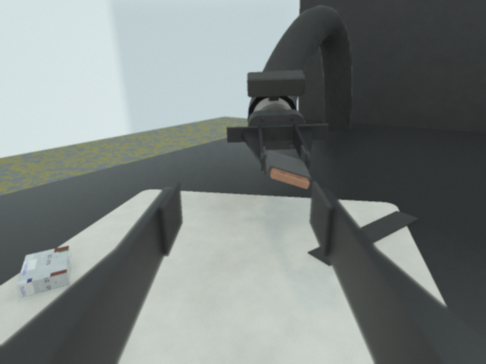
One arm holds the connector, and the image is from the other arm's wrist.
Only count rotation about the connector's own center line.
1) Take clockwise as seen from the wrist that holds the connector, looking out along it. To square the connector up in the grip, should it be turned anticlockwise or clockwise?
clockwise

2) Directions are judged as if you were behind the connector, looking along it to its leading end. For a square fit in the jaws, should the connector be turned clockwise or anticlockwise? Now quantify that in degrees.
clockwise, 20 deg

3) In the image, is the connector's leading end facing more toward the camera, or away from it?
toward

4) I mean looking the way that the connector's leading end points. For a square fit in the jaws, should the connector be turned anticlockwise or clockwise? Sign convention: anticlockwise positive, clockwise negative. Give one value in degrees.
-20
